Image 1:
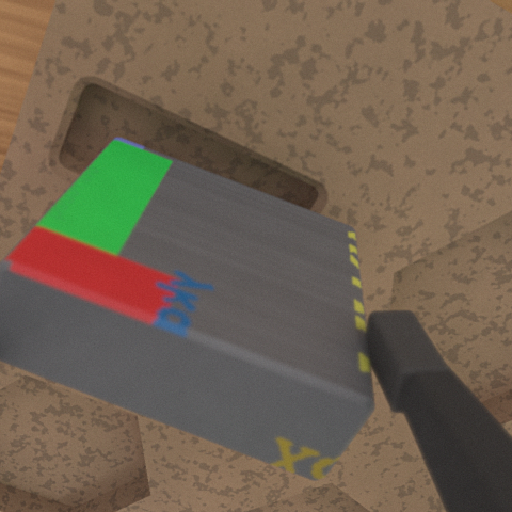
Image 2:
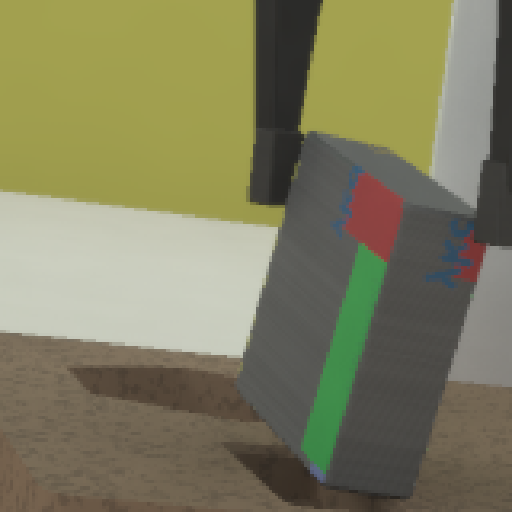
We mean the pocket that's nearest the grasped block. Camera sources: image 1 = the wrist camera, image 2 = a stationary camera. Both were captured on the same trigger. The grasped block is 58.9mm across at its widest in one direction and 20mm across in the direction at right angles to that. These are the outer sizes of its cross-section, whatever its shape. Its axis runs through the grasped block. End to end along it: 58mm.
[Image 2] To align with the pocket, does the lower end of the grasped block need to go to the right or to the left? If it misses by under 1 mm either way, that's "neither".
neither

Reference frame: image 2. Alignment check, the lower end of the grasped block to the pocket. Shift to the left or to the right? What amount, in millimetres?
0.6 mm left

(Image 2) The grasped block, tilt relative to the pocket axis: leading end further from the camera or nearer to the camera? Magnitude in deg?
6.3 deg further

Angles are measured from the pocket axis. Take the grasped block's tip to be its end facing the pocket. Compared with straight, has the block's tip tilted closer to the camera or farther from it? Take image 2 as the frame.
Farther from the camera.

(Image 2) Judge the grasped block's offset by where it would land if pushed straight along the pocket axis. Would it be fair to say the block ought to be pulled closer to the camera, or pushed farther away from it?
pulled

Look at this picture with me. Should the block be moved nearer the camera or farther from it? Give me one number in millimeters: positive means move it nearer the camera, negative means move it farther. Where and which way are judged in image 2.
+10.4 mm

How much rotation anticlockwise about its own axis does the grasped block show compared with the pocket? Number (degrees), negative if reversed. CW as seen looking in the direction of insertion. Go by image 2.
6.9

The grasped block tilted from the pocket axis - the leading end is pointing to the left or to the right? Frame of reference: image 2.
Left

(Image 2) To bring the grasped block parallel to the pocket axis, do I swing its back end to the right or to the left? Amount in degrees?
7.5 deg left

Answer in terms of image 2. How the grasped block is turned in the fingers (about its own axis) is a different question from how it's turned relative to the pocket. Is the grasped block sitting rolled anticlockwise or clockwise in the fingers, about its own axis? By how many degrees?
18.3 deg clockwise
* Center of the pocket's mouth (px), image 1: x=189, y=180
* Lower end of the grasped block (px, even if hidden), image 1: x=221, y=217
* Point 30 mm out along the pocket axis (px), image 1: x=187, y=235
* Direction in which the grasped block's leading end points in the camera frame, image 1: [0.20, -0.52, 0.83]
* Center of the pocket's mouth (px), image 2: x=310, y=476
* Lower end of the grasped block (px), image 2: x=318, y=443
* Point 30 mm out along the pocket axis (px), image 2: x=332, y=329
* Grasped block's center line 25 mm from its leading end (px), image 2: x=351, y=329
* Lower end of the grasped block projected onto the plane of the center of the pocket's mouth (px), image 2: x=314, y=468
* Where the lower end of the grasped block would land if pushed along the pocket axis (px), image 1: x=220, y=208

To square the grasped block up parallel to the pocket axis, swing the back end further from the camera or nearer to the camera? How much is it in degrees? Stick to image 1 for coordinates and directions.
1.3 deg nearer

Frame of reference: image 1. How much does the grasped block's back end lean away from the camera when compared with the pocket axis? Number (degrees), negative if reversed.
1.3

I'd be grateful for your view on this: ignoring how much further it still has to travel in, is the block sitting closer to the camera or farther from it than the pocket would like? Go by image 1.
farther

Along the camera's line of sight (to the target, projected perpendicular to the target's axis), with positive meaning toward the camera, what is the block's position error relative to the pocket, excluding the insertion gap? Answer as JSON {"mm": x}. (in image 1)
{"mm": -7.5}
